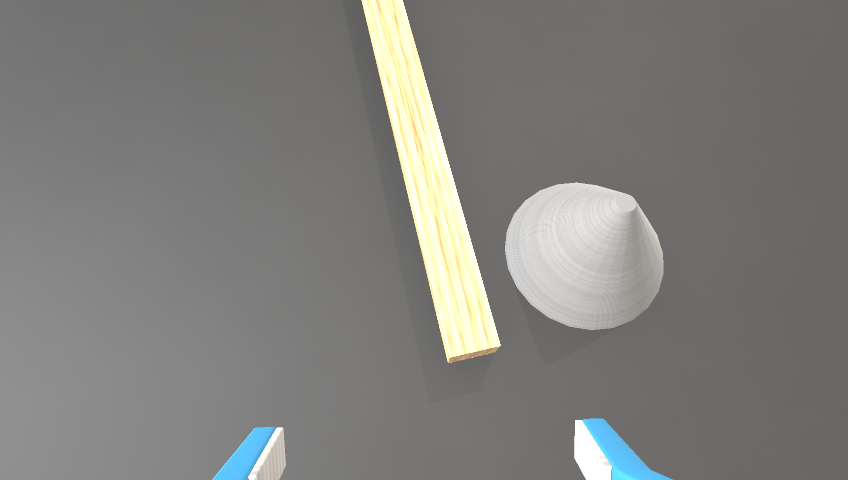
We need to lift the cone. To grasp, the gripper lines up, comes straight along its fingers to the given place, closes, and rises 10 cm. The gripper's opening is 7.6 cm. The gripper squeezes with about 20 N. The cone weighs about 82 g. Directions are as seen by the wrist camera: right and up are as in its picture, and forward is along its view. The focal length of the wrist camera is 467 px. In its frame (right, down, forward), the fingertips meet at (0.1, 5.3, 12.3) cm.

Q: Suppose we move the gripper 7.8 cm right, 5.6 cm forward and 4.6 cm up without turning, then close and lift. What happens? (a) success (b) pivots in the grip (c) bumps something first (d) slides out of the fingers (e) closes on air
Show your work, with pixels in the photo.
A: Open fingertips: (533, 260) and (732, 255)
Their height above the table: 4.6 cm
Way in: clear.
Between the pads: nothing. They close 0.8 cm short of it.
Answer: e
